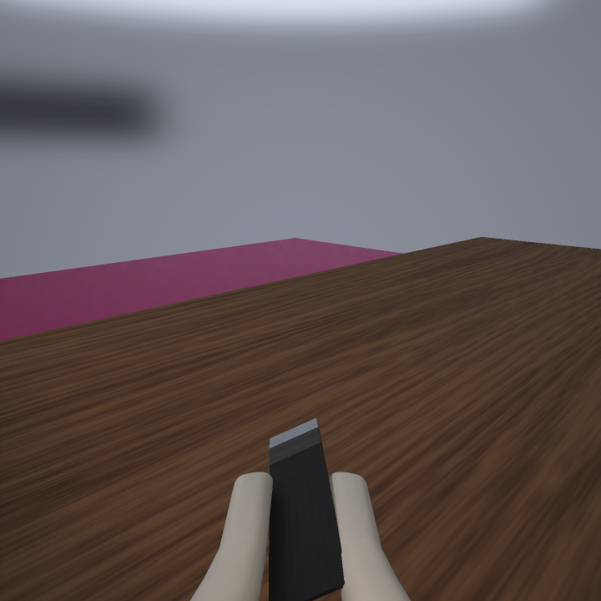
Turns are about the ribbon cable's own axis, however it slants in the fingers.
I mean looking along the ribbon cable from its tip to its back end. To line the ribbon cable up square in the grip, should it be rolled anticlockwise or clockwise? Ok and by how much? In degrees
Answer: 25° anticlockwise
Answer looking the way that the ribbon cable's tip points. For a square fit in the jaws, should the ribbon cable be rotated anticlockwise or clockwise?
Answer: clockwise
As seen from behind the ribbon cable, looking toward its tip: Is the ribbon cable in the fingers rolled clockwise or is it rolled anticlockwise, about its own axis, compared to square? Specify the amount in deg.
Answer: 25° anticlockwise
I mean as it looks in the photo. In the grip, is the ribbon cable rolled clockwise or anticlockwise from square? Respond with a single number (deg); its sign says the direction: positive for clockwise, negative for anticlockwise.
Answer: -25
